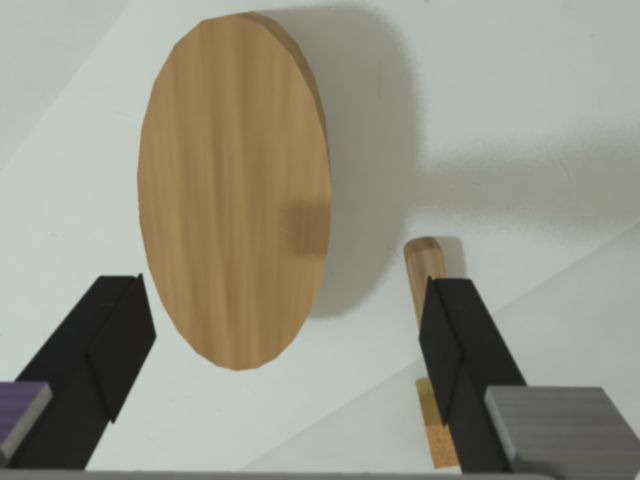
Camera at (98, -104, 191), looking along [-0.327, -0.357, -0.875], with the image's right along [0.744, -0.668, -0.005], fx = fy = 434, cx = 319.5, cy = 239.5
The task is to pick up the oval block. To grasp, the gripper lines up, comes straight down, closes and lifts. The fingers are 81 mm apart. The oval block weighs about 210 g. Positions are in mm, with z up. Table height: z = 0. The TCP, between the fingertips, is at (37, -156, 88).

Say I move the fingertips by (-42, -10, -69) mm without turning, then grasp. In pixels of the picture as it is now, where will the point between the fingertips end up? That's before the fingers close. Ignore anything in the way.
(248, 278)

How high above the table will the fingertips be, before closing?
20 mm

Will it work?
Yes.
